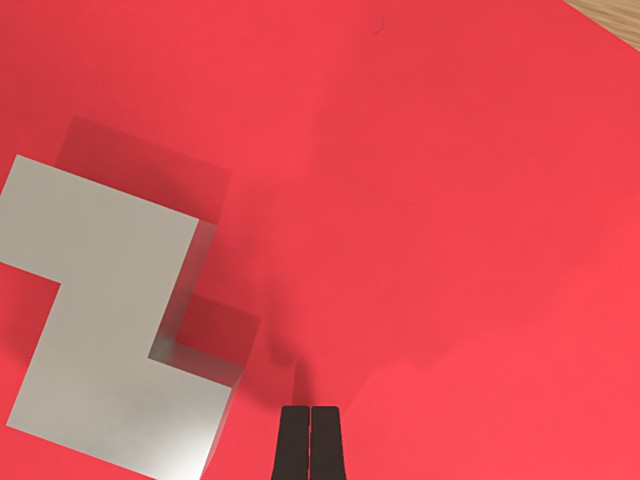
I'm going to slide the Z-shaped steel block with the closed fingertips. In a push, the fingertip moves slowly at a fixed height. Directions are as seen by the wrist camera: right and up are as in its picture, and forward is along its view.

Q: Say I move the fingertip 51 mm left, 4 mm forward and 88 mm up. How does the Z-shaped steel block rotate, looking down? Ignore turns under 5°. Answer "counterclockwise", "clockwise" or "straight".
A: counterclockwise
